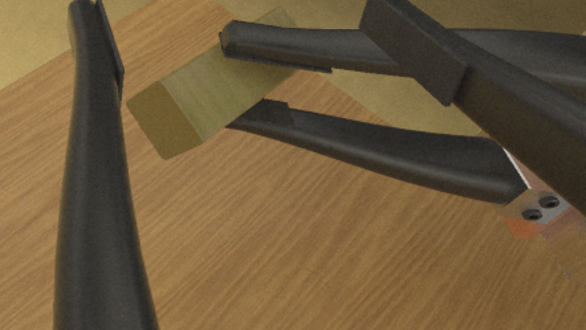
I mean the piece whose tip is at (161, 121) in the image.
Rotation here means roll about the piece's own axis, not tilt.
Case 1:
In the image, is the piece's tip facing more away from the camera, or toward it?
toward
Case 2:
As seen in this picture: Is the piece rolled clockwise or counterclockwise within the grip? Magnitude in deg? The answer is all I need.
clockwise, 23°
